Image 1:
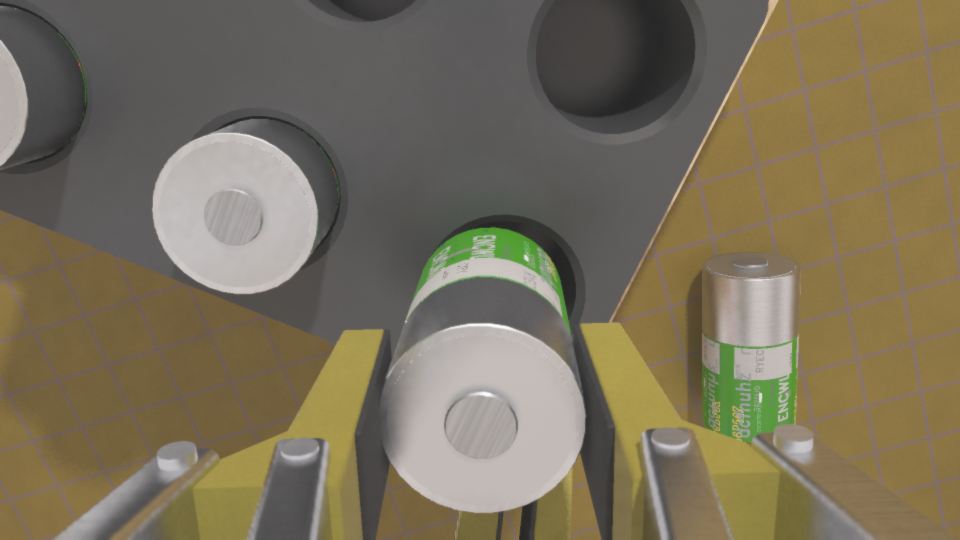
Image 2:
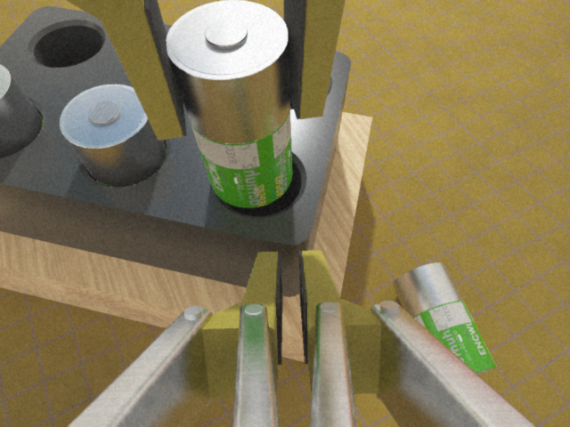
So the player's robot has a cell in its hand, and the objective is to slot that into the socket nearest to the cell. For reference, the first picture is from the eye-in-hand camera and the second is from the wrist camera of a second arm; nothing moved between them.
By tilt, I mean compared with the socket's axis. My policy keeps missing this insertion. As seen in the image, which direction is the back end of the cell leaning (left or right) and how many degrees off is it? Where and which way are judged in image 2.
Left, 2 degrees
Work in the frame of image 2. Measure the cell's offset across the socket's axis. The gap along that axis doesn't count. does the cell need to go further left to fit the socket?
no
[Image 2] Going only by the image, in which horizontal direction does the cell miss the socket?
Leftward
